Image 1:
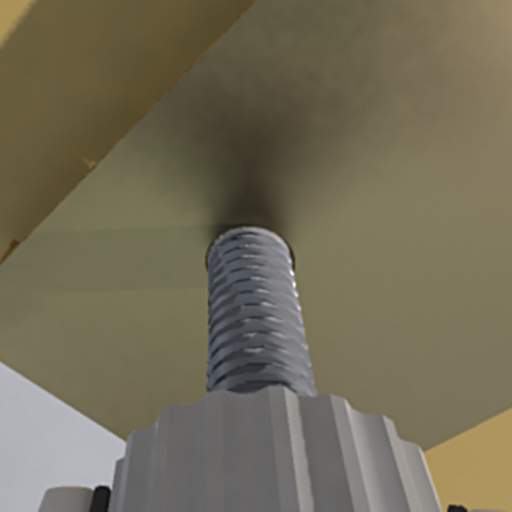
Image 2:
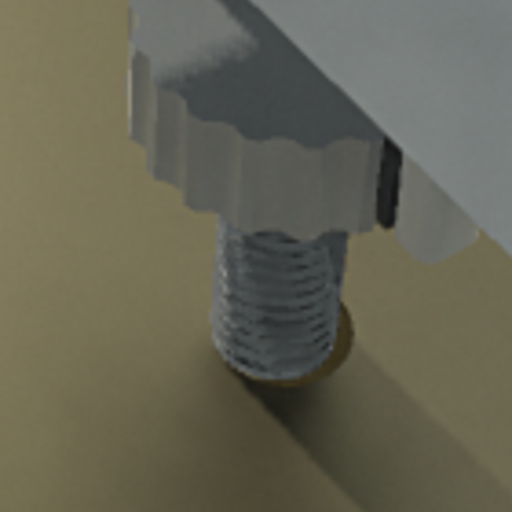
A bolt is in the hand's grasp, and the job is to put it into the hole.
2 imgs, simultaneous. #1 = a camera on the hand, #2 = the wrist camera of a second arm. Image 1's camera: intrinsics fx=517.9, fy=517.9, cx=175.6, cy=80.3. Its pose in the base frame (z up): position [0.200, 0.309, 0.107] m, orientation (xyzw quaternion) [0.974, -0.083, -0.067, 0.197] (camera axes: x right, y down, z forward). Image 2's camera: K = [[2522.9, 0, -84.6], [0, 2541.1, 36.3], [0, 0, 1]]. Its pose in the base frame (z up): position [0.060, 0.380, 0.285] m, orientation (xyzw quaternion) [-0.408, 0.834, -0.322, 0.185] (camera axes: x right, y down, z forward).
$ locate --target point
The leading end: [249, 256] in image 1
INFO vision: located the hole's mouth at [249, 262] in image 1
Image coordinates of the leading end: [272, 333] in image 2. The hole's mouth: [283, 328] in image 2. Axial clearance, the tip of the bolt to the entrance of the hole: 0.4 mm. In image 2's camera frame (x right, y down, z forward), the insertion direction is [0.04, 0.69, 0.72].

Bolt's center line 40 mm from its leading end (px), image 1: [269, 493]
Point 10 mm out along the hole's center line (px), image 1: [251, 303]
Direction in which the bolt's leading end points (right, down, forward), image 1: [0.07, -0.42, 0.91]
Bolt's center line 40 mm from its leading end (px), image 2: [293, 109]
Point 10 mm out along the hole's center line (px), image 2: [288, 279]
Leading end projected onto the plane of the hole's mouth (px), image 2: [272, 335]
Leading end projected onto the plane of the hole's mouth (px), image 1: [249, 255]
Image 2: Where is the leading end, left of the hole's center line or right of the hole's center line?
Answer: Left
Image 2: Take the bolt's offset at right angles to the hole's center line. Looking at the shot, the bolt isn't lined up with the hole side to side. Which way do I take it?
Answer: Right
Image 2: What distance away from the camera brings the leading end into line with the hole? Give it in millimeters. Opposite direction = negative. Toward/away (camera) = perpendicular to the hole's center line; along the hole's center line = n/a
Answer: 1
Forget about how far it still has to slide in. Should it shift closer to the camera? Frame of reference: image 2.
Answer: No
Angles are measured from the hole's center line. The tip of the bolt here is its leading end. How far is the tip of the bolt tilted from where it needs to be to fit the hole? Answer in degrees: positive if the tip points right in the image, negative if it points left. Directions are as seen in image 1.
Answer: -2°
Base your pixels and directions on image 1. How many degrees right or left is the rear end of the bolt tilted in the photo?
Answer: 2° right.
